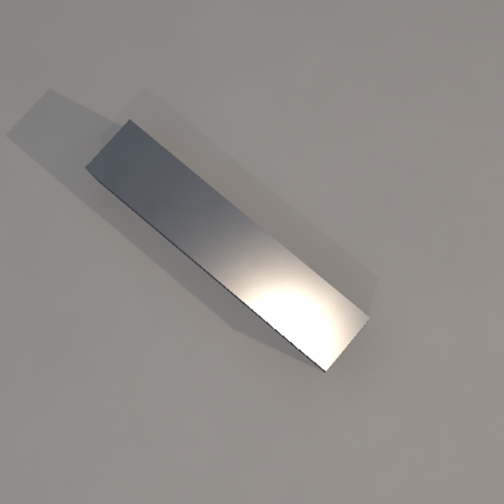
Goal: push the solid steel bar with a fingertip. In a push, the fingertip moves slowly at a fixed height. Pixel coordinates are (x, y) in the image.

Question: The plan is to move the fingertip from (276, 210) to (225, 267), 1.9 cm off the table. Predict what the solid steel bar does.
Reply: It slides, and turns clockwise by about 15° (seen from above).
